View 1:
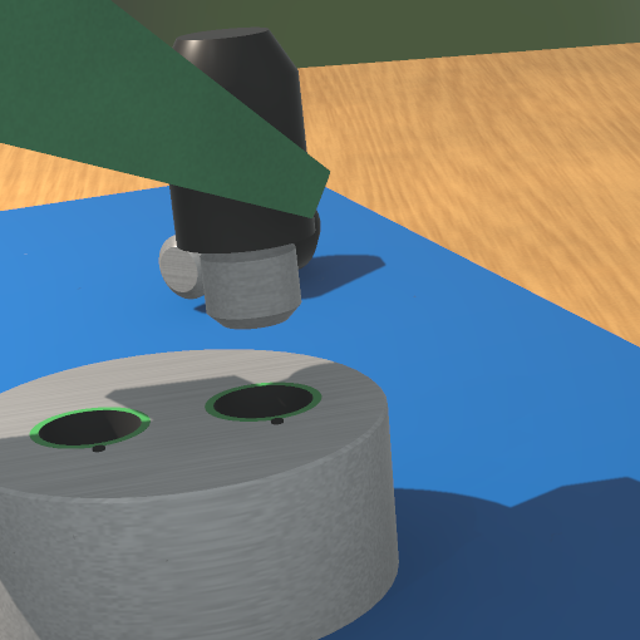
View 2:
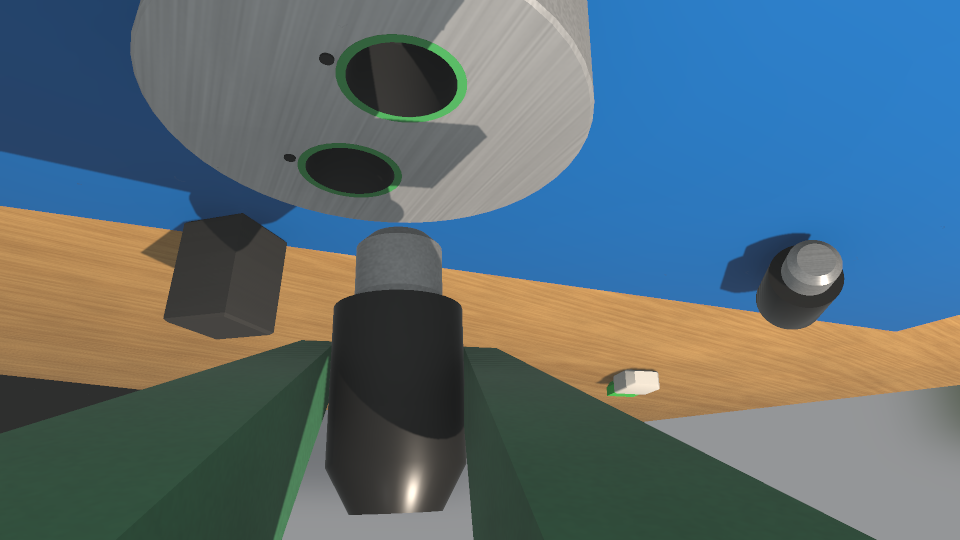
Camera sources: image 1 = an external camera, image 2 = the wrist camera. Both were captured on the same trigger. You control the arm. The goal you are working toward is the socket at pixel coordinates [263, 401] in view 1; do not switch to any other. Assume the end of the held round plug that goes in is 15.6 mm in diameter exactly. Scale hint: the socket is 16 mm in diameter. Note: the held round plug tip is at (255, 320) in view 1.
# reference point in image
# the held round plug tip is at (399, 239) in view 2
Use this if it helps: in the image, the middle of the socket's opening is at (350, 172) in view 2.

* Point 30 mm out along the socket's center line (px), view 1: (247, 220)
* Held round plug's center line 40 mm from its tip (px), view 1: (227, 78)
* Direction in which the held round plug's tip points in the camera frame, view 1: [0.09, 0.97, 0.23]
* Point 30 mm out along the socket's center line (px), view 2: (332, 330)
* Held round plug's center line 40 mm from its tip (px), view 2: (396, 464)
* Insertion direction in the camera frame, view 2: [0.01, -0.93, 0.37]
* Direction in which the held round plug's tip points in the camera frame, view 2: [-0.04, -0.93, 0.36]
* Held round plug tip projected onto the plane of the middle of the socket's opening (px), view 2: (403, 190)
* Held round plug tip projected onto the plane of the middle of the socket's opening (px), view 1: (260, 380)

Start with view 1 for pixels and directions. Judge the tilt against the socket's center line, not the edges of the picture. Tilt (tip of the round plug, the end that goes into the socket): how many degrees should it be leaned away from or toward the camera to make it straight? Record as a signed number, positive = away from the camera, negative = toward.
3°

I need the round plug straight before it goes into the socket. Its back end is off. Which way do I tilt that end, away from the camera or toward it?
Toward the camera.

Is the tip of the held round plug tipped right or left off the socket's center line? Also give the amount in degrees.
Right, 1°

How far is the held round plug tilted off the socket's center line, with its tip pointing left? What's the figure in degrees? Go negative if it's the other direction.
-1

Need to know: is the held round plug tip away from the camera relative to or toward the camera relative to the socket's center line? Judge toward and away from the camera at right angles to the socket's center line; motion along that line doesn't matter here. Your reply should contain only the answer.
Away

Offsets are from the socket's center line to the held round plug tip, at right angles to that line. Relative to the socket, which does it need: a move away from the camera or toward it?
toward
